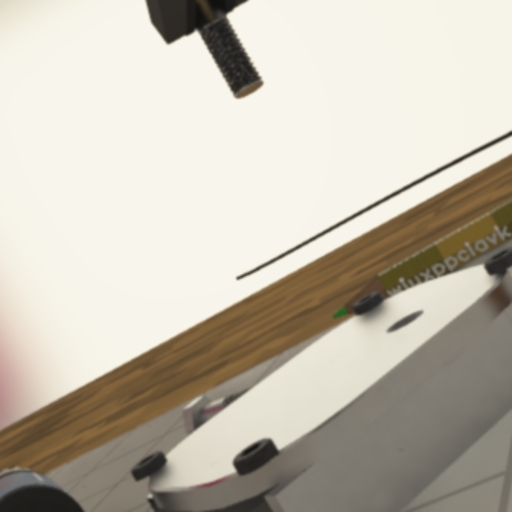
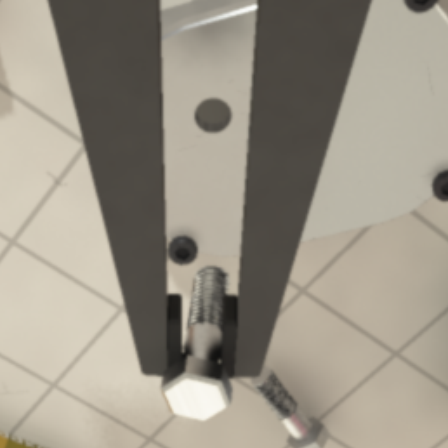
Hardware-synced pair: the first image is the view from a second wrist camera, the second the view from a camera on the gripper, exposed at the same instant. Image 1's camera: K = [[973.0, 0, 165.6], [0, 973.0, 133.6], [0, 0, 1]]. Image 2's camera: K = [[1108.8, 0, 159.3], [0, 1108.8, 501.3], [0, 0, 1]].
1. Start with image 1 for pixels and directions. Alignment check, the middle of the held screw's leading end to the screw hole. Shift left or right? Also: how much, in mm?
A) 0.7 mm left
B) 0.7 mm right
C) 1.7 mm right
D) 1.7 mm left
C
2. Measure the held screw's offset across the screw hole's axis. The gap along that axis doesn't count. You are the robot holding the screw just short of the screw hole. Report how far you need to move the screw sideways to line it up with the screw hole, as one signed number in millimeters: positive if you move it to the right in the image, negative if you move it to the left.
+1.7 mm
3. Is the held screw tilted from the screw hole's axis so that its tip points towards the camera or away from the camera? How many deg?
Towards, 9°
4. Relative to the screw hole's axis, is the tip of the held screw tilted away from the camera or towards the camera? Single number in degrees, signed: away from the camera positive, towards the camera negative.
-9
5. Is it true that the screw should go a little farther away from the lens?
No
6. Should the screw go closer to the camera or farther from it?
Closer
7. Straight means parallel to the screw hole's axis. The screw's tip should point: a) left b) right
b
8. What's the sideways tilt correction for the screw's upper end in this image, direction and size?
Left, 2°
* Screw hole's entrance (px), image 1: (404, 321)
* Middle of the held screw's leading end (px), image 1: (249, 90)
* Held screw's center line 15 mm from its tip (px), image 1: (208, 17)
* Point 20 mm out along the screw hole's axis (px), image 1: (338, 214)
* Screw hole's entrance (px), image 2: (213, 115)
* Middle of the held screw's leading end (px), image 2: (212, 278)
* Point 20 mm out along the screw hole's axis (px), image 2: (212, 171)
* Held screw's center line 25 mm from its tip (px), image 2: (196, 394)
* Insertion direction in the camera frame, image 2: [0.04, -0.73, 0.69]
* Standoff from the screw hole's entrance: 45.2 mm
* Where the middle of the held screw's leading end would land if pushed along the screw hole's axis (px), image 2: (213, 138)
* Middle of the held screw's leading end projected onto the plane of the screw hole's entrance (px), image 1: (393, 322)
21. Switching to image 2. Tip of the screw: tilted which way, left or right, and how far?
5° to the right
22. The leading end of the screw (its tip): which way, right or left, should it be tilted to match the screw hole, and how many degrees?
Left, 5°
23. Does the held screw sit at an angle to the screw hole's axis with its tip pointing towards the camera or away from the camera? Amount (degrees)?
Towards, 8°
